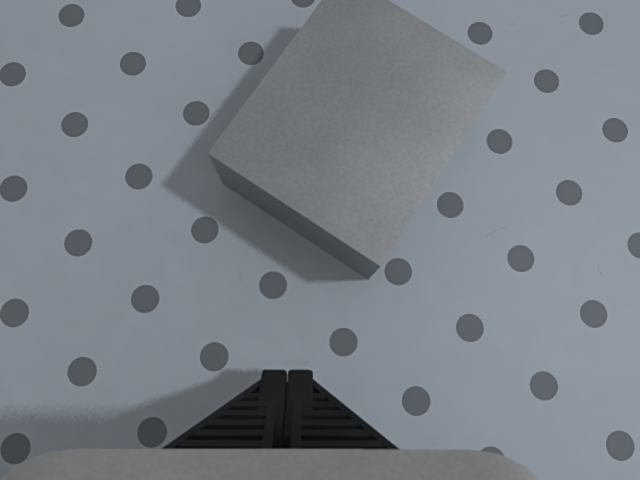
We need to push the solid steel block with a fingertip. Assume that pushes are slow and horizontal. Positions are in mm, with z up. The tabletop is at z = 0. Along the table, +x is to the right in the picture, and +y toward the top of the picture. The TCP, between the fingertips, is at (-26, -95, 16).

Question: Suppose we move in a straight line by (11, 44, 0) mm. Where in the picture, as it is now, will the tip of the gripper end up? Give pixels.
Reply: (333, 201)

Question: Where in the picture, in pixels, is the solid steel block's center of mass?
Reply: (355, 131)

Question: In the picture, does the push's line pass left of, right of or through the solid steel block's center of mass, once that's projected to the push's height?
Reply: Through it

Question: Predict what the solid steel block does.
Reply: It slides along with almost no turn.

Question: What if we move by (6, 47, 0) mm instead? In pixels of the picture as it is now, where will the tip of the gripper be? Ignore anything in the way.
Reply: (314, 189)
